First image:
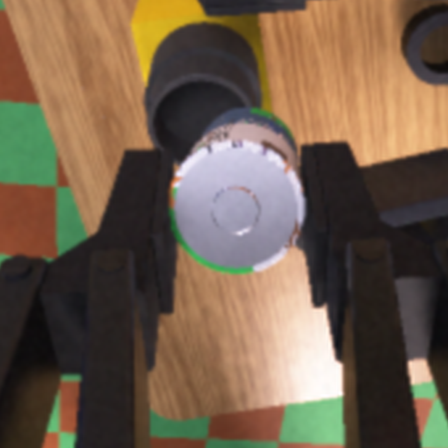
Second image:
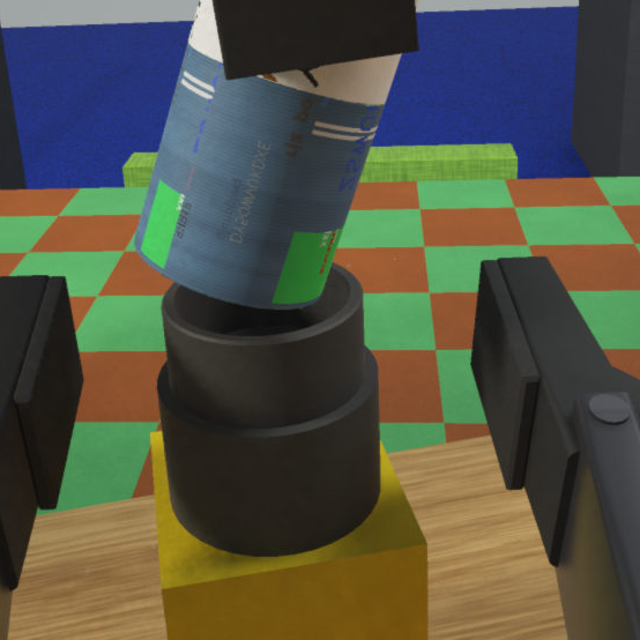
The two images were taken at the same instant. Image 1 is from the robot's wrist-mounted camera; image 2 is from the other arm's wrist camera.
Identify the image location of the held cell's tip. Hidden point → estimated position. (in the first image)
[248, 156]

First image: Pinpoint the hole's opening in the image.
[202, 125]

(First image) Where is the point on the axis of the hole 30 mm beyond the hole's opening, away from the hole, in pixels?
[199, 187]

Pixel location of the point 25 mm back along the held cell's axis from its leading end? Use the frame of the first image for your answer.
[243, 178]

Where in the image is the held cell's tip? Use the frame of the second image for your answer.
[228, 266]

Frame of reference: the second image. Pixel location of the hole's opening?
[262, 292]

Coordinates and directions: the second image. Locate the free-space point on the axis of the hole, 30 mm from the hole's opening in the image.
[248, 98]

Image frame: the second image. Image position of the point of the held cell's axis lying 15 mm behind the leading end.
[259, 162]

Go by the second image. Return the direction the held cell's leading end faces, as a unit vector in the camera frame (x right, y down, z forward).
[-0.29, 0.92, 0.25]

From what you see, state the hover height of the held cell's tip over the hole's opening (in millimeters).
10

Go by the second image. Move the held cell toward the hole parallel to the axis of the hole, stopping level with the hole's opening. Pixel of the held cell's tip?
[234, 334]

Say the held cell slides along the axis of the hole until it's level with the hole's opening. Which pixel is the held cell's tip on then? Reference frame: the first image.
[247, 136]

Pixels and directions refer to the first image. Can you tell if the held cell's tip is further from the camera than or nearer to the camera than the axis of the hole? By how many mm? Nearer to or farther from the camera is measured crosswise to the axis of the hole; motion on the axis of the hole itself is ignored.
4 mm further

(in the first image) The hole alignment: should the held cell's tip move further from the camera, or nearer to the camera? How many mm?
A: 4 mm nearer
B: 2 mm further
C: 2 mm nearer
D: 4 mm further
A

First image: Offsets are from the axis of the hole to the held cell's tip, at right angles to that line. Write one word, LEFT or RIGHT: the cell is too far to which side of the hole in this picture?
RIGHT

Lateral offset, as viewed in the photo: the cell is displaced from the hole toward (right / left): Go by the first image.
Right

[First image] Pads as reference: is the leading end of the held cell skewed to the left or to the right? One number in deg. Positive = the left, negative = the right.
-4

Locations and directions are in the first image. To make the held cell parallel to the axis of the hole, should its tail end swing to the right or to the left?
Right

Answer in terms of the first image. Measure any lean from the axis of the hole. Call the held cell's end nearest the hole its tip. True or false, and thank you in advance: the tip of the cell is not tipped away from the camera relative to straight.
False

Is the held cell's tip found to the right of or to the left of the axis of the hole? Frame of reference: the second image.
Left

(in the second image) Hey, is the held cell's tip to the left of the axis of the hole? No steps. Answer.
Yes
